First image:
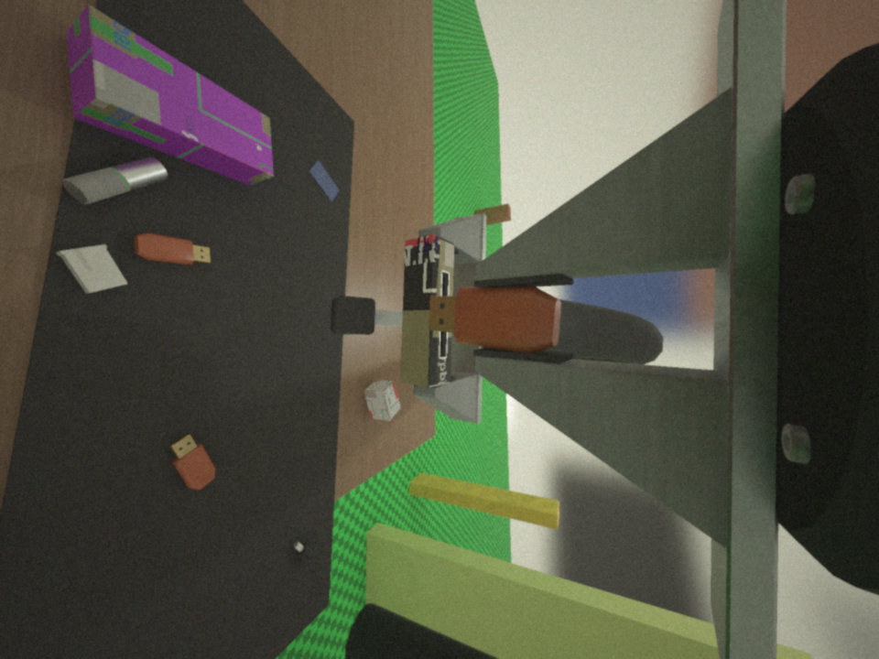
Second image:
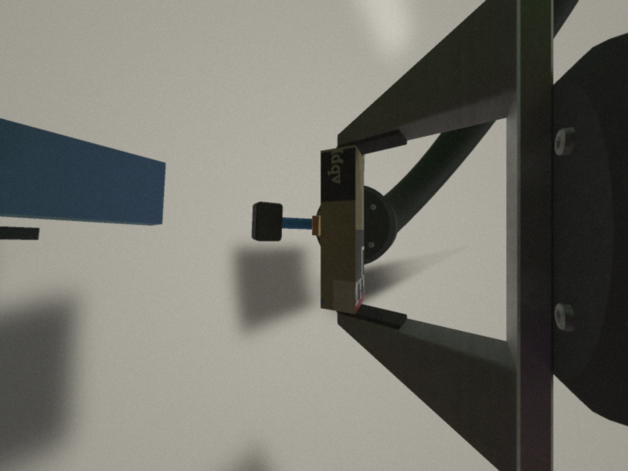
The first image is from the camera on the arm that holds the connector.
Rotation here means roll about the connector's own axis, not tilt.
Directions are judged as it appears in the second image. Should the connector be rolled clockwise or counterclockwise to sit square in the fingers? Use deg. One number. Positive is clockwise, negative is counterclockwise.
0.0
